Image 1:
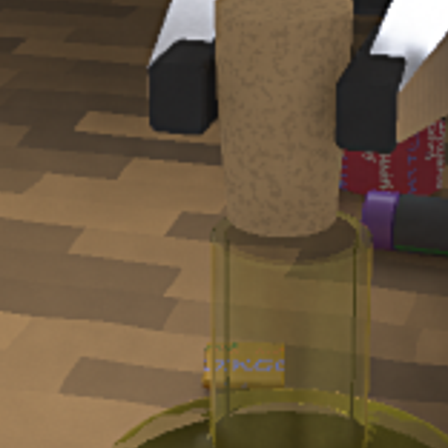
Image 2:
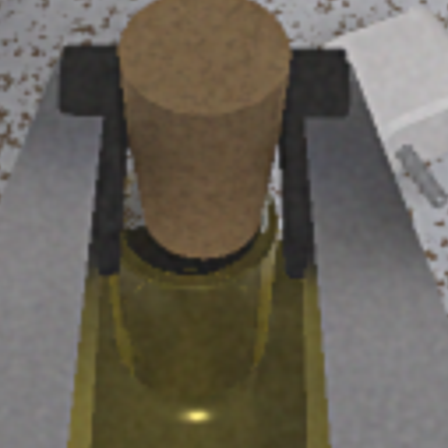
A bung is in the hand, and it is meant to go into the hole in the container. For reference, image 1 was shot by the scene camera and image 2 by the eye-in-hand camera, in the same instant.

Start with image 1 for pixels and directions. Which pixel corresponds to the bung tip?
(281, 215)
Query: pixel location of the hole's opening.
(291, 233)
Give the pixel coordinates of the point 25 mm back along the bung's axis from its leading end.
(283, 19)
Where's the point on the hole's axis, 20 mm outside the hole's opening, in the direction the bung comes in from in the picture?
(292, 78)
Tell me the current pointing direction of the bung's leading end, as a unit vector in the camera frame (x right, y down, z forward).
[0.01, 0.95, 0.30]
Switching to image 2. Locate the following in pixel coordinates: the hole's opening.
(191, 216)
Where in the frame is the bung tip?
(202, 209)
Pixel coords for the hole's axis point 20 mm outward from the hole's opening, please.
(191, 106)
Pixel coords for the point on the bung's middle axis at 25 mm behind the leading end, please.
(204, 63)
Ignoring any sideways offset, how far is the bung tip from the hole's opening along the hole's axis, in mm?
2.1 mm
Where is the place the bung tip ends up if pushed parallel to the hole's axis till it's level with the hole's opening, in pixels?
(202, 219)
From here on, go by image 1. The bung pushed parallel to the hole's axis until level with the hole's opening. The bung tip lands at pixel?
(281, 230)
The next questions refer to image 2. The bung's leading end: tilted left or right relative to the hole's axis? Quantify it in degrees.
0°
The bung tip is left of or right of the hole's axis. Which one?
right
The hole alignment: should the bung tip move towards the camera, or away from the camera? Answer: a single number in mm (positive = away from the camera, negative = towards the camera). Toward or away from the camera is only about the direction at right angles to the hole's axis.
0.4
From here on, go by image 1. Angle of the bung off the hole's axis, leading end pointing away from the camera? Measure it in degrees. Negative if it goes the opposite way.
0
